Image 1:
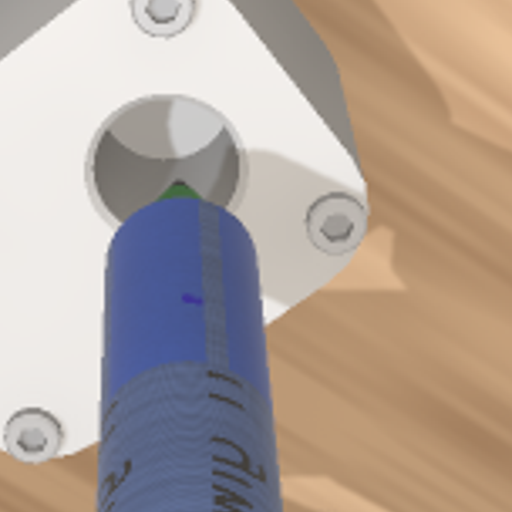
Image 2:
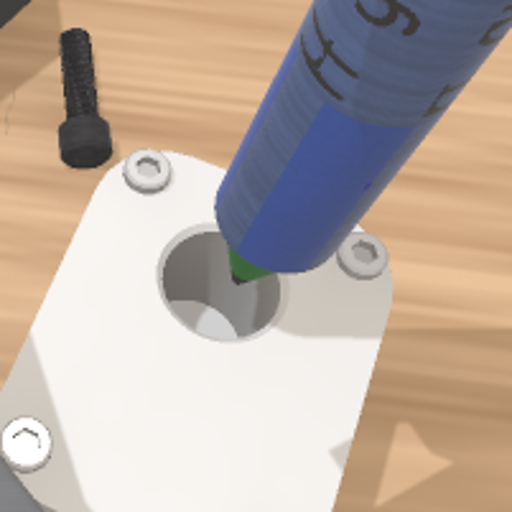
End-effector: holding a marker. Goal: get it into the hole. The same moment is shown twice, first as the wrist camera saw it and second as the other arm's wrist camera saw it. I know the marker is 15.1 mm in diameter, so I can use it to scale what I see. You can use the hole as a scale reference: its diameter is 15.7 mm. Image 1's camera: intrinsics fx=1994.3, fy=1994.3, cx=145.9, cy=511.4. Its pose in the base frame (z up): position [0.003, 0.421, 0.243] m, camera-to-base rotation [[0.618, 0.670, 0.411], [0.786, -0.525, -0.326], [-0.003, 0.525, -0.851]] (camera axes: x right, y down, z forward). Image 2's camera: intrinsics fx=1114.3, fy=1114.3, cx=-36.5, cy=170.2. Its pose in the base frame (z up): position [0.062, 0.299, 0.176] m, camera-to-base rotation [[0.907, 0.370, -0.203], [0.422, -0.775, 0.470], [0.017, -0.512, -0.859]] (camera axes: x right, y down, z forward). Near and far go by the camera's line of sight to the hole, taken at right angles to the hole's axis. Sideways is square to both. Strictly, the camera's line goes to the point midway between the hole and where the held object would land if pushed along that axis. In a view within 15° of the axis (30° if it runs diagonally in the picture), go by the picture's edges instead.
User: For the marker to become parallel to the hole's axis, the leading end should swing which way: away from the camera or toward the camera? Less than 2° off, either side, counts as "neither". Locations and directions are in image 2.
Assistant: neither
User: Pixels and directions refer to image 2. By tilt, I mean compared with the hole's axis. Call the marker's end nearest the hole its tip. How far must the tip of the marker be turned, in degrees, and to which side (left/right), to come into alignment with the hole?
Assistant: 2 degrees, right
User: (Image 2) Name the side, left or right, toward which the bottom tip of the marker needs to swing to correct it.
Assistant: right
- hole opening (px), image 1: x=166, y=172
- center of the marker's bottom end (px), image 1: x=179, y=185
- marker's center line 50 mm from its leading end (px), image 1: x=186, y=430
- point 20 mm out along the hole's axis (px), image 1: x=167, y=249
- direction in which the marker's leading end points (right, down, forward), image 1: [0.00, -0.56, 0.83]
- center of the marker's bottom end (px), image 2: x=237, y=279
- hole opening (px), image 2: x=222, y=280
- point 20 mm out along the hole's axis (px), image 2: x=259, y=207
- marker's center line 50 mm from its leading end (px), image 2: x=374, y=64
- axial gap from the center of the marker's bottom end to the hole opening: 1 mm
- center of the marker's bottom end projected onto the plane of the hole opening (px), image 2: x=235, y=283
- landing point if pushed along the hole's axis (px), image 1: x=178, y=181
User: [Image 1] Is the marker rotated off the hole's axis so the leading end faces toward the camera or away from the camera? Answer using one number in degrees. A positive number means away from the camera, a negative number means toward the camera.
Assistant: -2
